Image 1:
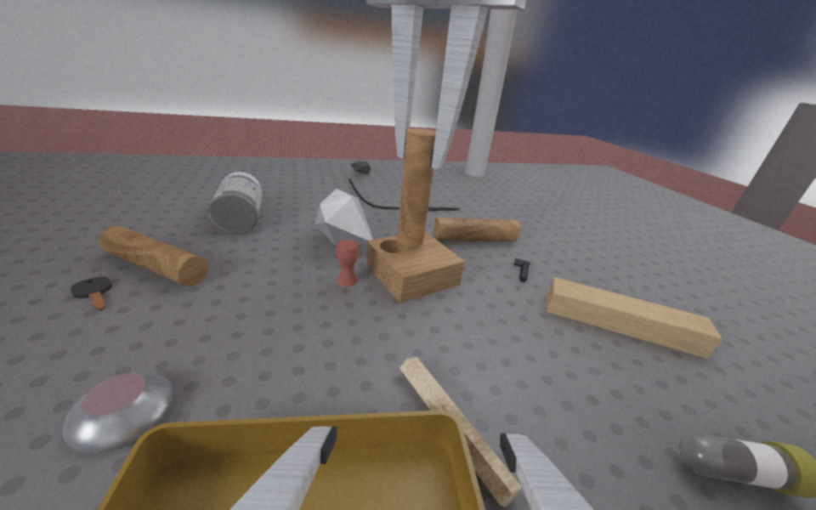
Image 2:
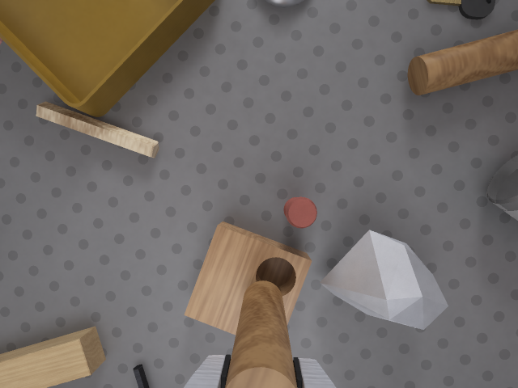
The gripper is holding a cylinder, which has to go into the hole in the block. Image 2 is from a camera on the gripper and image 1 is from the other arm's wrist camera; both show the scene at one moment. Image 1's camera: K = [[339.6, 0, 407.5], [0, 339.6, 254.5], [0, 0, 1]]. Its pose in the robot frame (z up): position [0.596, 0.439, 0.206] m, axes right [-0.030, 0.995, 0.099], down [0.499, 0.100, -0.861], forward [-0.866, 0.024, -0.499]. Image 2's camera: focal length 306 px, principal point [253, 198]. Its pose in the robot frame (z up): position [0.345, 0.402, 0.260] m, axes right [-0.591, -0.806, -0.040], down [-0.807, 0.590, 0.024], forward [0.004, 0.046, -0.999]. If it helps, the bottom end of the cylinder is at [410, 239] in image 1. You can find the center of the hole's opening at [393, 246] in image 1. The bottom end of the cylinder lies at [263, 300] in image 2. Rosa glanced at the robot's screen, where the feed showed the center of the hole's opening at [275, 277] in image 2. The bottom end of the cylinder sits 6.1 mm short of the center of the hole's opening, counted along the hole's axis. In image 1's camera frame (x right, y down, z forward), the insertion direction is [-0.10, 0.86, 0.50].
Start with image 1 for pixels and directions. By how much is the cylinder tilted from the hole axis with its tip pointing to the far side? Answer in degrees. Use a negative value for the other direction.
0
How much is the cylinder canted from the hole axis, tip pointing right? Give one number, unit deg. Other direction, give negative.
0
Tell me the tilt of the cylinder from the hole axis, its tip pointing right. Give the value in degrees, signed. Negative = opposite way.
0
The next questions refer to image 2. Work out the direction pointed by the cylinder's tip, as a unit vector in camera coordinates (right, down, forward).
[0.04, -0.02, 1.00]
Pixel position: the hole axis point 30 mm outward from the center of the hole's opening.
[277, 290]
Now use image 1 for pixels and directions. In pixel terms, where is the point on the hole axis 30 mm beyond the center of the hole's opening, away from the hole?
[396, 219]
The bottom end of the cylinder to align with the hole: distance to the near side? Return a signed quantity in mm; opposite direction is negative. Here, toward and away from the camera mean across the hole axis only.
6.5
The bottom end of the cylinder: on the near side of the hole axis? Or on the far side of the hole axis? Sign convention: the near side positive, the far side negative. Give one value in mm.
-6.5
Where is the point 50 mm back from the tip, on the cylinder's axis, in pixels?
[415, 193]
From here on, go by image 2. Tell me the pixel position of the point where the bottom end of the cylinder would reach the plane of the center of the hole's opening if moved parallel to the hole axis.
[263, 297]
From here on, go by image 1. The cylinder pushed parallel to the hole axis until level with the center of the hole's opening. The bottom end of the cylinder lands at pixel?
[409, 244]
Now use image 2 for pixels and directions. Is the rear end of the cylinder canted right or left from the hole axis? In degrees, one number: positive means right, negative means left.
0
